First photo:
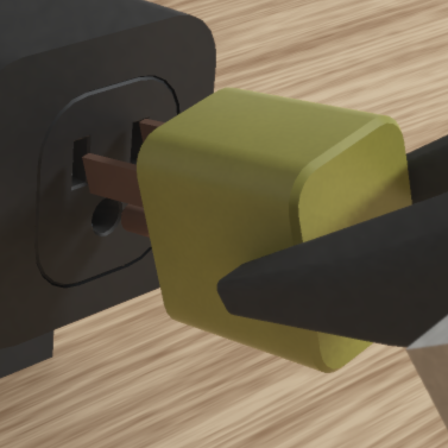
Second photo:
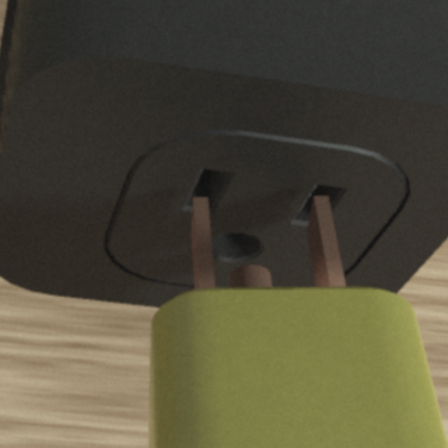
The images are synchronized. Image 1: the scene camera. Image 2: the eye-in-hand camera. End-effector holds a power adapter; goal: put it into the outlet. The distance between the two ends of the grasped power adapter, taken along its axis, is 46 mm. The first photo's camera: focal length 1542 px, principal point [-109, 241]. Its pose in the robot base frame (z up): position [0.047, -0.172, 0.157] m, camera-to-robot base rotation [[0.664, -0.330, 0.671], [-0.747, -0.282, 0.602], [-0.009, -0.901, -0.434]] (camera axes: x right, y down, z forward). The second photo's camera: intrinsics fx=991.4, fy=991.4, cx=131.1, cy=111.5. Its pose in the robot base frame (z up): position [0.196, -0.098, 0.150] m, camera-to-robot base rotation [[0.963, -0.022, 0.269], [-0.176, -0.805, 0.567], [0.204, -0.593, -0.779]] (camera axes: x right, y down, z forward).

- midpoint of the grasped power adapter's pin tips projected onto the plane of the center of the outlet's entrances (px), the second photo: [252, 219]
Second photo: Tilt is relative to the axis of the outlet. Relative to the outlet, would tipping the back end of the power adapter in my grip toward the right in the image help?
No
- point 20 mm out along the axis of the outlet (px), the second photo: [259, 392]
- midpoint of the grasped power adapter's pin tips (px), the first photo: [122, 183]
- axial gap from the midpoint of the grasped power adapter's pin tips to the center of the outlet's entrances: 2.9 mm
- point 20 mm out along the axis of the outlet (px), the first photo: [202, 224]
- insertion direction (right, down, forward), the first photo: [-0.60, -0.34, 0.72]
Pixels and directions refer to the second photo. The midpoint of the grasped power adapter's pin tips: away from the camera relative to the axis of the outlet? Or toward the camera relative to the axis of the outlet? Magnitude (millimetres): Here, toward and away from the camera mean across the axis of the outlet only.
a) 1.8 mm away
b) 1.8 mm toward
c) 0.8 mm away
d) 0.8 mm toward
d
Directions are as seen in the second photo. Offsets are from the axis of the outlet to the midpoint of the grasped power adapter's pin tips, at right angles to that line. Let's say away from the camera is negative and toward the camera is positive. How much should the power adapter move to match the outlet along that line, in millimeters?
-0.8 mm
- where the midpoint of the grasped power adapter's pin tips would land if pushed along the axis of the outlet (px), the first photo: [109, 178]
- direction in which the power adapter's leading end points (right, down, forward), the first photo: [-0.59, -0.22, 0.77]
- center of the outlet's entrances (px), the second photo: [249, 223]
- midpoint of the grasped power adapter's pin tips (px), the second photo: [253, 242]
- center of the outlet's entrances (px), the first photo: [109, 182]
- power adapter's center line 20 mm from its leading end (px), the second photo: [273, 406]
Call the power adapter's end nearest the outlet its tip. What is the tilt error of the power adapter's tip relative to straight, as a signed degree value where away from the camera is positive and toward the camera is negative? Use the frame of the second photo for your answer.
+7°
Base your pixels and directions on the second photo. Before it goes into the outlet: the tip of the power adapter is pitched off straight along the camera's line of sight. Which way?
Away from the lens
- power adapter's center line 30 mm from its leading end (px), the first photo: [271, 223]
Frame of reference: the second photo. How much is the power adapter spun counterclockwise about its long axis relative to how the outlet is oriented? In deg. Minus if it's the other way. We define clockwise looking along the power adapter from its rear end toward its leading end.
12
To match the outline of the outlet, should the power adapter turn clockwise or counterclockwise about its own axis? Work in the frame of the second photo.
clockwise
